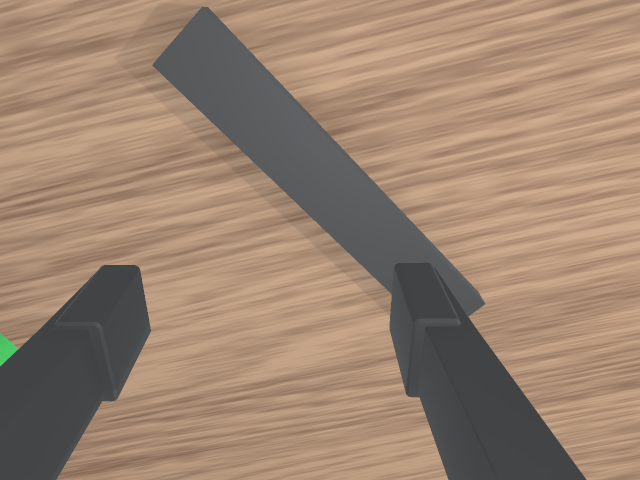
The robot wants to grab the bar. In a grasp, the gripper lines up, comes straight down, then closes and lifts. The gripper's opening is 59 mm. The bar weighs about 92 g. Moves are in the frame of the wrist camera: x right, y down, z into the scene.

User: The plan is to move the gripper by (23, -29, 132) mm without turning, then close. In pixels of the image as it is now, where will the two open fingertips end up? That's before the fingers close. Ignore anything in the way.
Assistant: (284, 211) and (398, 211)

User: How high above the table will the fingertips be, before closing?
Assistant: 17 mm

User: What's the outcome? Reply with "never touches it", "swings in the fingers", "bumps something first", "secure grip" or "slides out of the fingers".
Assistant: never touches it
